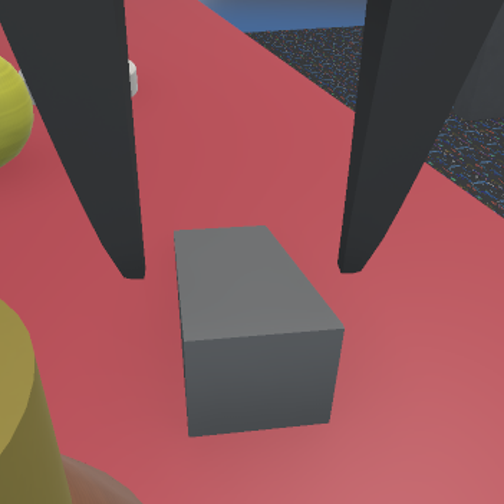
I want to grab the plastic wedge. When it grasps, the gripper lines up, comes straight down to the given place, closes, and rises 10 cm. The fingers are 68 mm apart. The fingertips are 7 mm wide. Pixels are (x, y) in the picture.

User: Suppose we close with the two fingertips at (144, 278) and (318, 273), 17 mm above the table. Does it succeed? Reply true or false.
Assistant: true
